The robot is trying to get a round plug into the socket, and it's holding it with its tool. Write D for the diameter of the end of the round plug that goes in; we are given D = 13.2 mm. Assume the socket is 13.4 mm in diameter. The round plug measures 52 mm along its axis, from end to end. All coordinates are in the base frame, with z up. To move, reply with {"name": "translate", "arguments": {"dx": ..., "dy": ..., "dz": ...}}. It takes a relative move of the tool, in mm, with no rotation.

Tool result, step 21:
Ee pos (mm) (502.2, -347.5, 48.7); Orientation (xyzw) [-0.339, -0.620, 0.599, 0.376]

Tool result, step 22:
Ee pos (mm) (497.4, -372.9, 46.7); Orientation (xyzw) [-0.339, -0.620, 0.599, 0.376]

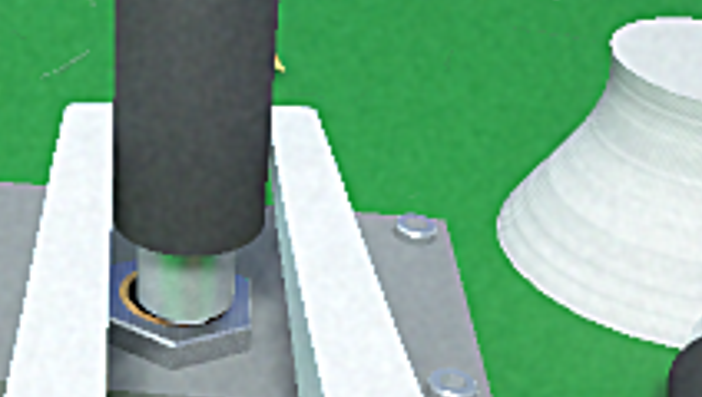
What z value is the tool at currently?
46.7 mm
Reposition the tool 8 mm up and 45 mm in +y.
{"name": "translate", "arguments": {"dx": 0.0, "dy": 45.0, "dz": 8.0}}
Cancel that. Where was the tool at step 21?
(502.2, -347.5, 48.7)
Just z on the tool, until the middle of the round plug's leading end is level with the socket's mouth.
{"name": "translate", "arguments": {"dx": 0.0, "dy": 0.0, "dz": -0.4}}
